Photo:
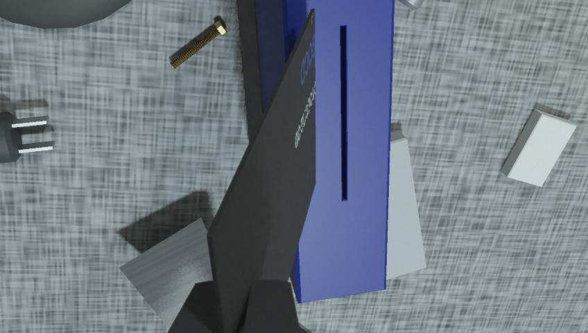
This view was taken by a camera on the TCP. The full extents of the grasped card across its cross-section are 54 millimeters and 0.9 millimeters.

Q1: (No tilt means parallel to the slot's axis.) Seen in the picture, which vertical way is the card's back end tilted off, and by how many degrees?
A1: Down, 8°
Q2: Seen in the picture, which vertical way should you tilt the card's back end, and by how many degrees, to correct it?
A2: Up, 8°
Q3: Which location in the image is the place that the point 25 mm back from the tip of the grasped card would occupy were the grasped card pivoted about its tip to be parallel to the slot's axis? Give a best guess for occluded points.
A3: [336, 141]
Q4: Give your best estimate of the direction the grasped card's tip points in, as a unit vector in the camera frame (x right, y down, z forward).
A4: [0.20, -0.57, 0.80]
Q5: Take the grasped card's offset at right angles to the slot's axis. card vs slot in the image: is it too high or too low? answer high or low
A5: high
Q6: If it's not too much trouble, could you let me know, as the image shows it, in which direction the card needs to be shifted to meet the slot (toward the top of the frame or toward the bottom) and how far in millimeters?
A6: Toward the bottom of the frame, 7.8 mm
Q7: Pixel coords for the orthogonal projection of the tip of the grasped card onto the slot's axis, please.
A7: [348, 126]
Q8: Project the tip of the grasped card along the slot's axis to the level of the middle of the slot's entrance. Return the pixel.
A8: [310, 96]
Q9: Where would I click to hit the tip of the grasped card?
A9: [314, 103]
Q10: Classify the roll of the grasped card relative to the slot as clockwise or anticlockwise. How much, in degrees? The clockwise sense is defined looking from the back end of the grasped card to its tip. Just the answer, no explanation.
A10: 1° clockwise
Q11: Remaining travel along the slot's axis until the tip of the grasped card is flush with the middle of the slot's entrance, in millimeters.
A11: 5.1 mm
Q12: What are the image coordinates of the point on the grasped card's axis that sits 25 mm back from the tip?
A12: [296, 153]
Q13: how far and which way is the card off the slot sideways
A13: 10.1 mm left
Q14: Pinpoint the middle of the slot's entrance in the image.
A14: [344, 119]
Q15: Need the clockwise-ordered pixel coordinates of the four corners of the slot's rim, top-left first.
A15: [340, 29], [346, 29], [347, 197], [342, 198]
